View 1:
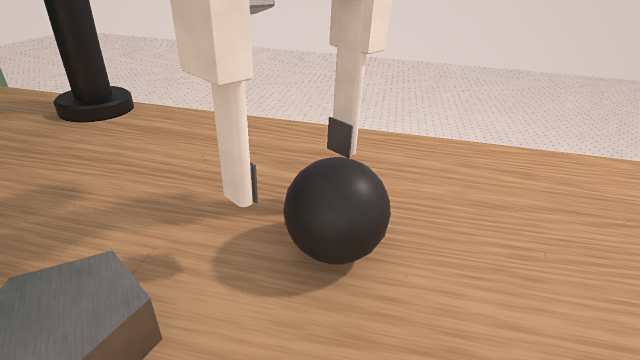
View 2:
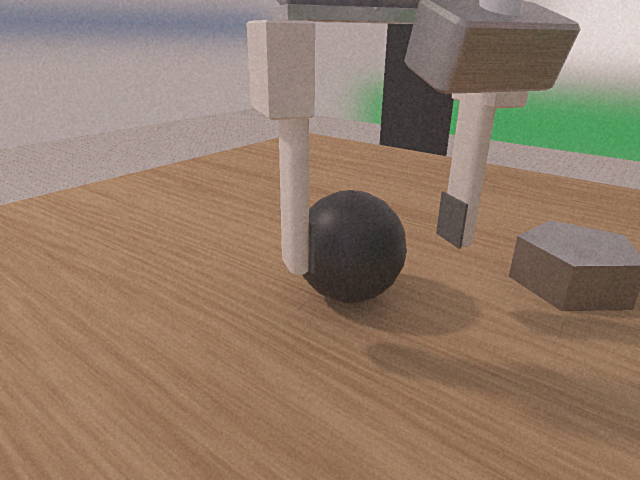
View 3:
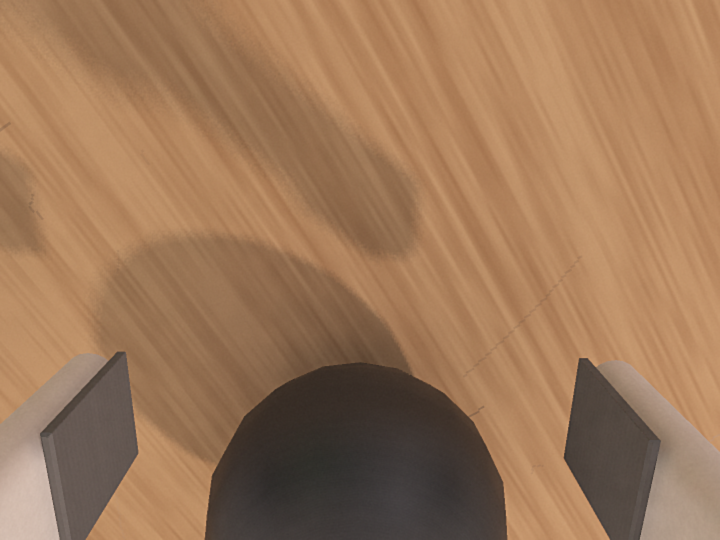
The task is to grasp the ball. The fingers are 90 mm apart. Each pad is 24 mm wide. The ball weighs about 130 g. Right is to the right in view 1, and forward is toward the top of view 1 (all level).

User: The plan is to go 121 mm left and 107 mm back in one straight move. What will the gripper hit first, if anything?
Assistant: The ball
